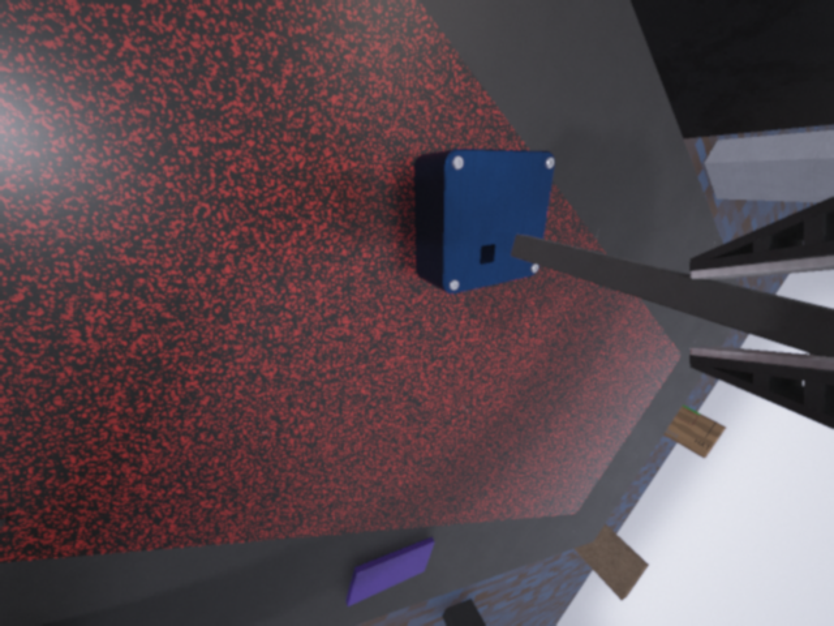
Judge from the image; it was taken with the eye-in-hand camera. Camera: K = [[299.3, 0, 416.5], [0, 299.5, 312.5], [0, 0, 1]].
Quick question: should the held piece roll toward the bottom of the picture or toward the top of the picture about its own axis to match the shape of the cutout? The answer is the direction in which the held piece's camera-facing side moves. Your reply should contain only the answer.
down

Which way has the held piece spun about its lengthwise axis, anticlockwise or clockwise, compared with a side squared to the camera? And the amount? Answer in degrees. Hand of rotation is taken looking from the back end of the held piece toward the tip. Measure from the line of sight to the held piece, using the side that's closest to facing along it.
anticlockwise, 6°

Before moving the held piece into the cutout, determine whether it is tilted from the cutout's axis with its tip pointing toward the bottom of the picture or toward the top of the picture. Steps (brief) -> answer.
Tip at (520, 246)
50 mm back along its center line: (655, 283)
If it were straight, that would be at (656, 277)
The difference has a component of 6.8 px toward the bottom of the picture
At about 3.81 px/mm, that's 6.8 / 3.81 = 1.8 mm
Its back end leans asin(1.8 / 50) = 2° that way, so its tip points toward the top of the picture
=> up

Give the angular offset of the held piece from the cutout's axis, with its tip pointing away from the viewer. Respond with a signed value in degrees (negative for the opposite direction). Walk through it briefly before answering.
If it were straight, the held piece would be seen about 48° from end-on
It's seen about 49° from end-on
Its back end leans 49 - 48 = 1° away from the viewer, so its tip points toward the viewer
=> -1

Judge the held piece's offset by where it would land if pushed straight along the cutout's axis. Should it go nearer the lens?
No

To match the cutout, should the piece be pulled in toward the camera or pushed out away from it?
Pushed out

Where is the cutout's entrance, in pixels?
(487, 254)

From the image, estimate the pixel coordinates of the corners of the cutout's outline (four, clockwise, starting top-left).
(480, 245), (495, 243), (494, 262), (479, 265)

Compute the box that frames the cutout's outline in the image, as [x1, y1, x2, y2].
[479, 243, 495, 265]

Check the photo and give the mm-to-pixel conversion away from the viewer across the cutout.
1.4

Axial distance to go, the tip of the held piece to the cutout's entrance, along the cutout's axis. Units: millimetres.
28.4 mm

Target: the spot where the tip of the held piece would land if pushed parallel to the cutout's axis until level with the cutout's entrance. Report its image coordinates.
(476, 236)
